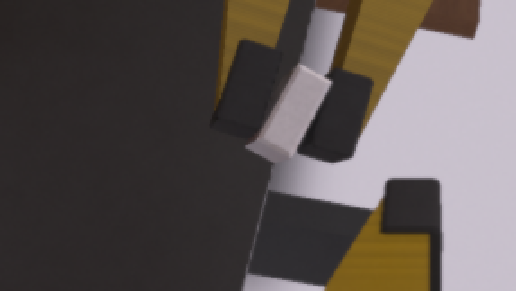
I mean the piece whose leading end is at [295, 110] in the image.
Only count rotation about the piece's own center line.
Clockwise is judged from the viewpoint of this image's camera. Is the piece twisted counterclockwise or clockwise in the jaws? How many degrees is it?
12 deg clockwise
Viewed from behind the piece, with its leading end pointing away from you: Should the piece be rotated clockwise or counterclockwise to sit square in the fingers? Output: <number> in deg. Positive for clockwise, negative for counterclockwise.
+12
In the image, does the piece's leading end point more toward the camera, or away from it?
Toward
